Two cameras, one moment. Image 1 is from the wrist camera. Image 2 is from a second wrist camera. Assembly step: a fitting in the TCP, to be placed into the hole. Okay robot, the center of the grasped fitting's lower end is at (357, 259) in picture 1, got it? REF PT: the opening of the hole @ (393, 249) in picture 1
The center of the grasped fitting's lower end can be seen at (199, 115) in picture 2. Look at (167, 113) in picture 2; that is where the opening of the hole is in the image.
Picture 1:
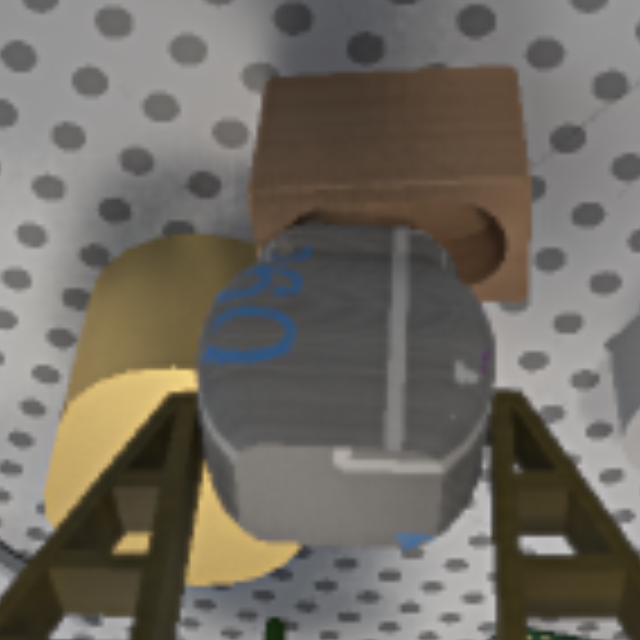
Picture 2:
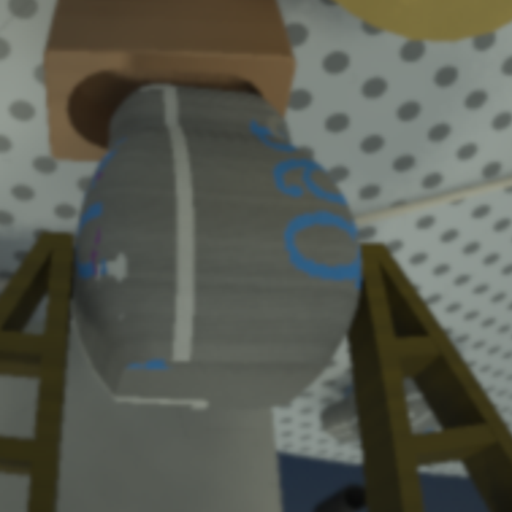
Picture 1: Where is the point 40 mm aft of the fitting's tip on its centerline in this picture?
(339, 481)
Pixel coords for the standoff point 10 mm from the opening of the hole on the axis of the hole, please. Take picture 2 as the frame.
(168, 159)
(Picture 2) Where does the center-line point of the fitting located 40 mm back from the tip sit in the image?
(215, 367)
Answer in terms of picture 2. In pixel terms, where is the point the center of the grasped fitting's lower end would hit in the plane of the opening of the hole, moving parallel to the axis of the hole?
(199, 111)
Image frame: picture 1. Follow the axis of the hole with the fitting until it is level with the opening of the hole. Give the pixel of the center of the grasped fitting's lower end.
(357, 254)
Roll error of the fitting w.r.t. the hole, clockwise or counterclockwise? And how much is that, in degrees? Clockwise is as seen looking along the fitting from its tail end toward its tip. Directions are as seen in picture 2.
clockwise, 6°
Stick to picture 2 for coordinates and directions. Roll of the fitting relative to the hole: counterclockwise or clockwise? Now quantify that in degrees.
clockwise, 6°
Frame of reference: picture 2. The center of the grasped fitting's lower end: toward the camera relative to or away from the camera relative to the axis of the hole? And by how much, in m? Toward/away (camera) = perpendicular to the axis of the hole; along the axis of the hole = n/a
toward, 0.0001 m
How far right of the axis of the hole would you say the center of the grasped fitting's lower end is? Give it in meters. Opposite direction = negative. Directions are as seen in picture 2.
0.0049
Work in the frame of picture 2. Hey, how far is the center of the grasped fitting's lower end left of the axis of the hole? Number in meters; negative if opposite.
-0.0049
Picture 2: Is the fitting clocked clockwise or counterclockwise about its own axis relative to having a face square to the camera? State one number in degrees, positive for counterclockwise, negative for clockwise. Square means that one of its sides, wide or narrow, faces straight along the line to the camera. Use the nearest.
-15
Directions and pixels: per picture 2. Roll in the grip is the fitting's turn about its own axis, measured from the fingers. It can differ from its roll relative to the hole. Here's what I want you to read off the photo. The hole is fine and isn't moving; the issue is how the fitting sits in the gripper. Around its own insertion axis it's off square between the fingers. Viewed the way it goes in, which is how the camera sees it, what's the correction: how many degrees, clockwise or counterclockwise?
3 degrees counterclockwise
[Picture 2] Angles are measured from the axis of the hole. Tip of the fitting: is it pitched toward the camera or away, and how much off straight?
Toward, 6°
